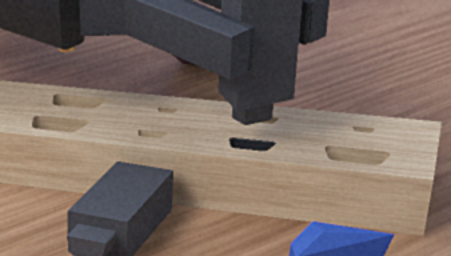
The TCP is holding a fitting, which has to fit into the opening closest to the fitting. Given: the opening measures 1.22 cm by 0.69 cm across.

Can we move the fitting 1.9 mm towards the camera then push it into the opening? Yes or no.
No. Swing the fitting's rear end 8 degrees away from the camera, pivoting on its bottom. Roll it 35 degrees clockwise, as seen from its rear end. Then make that move, and guide it straight in.
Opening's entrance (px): [250, 144]
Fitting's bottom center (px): [254, 118]
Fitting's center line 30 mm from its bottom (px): [260, 13]
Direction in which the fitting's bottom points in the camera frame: [0.09, 0.77, 0.63]
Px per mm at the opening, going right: 3.8
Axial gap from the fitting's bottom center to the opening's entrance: 6.9 mm
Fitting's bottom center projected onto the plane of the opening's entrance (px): [252, 142]
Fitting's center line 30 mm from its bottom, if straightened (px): [263, 7]
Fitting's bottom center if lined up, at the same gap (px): [252, 120]
